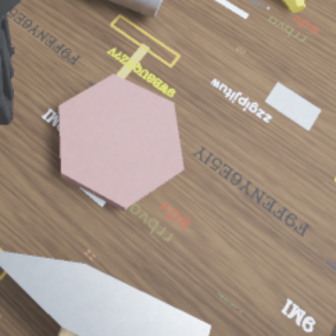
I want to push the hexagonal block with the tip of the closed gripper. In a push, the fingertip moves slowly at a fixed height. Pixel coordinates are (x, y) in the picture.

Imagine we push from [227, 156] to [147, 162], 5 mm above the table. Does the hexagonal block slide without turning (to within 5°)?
No.
